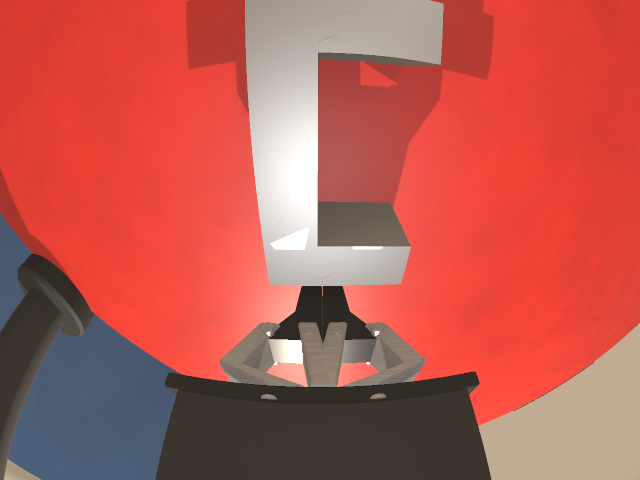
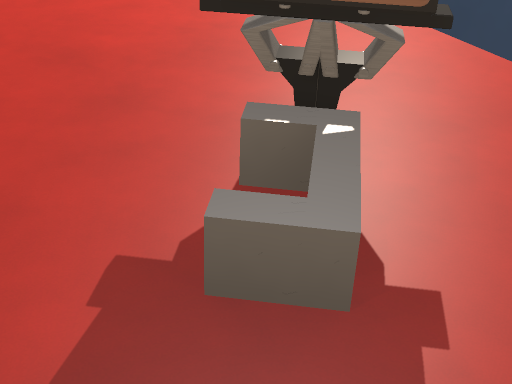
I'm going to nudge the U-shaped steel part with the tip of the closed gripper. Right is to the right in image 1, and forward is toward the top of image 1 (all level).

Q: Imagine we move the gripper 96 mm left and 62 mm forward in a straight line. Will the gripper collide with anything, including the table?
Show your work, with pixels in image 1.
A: Path of the gripper's tip: (321, 299) to (96, 184)
Height above the table: 23 mm to 23 mm
After 19 mm, a finger hits the U-shaped steel part at (282, 284).
Answer: Yes
